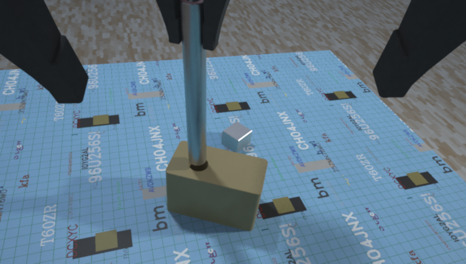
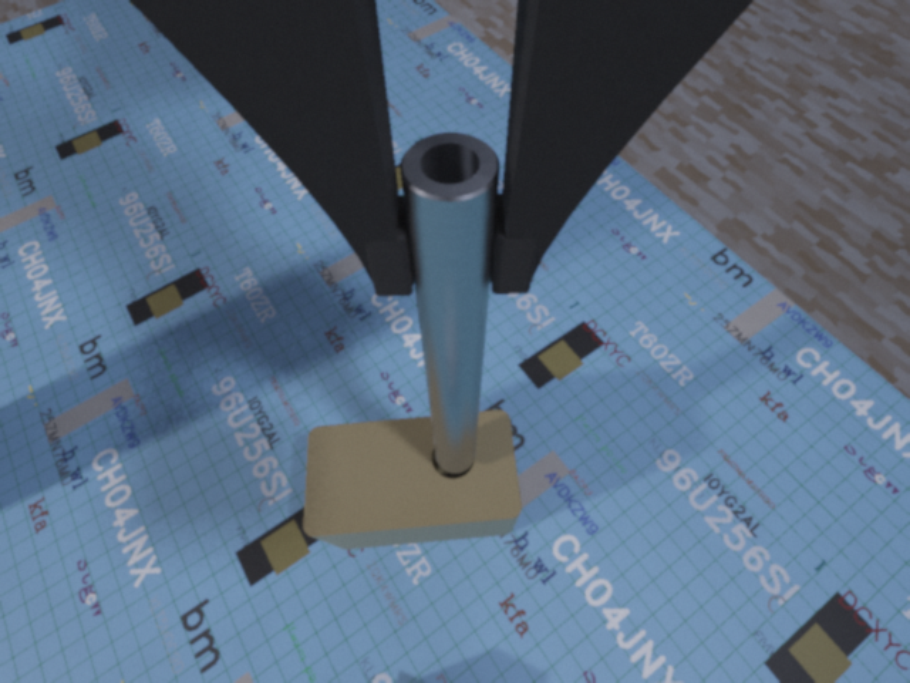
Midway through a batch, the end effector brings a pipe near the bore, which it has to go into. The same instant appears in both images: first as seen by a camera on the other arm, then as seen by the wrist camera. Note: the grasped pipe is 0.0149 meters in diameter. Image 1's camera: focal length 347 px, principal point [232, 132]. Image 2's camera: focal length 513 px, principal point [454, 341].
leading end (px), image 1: [197, 158]
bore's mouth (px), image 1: [198, 164]
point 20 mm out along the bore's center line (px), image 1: [199, 146]
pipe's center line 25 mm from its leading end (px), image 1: [196, 137]
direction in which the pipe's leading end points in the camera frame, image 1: [-0.05, 0.73, 0.68]
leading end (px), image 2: [455, 453]
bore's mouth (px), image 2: [453, 456]
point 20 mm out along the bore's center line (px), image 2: [450, 442]
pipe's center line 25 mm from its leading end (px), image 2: [454, 429]
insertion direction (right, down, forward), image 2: [0.04, 0.46, 0.89]
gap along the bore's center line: 5.6 mm
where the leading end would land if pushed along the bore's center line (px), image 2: [455, 457]
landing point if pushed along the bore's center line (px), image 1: [197, 163]
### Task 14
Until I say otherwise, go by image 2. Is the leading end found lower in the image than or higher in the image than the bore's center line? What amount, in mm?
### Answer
0.2 mm lower
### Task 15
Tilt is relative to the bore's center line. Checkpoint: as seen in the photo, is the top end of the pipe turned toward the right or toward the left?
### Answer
right
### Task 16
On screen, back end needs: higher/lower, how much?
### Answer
Lower, 3°
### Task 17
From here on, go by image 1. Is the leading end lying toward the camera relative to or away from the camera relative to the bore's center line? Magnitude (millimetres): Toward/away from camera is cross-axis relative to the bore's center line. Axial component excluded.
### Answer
0.5 mm away
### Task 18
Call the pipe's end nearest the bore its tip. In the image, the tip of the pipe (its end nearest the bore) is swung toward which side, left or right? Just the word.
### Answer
right
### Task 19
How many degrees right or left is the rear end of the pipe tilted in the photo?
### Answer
3° left.
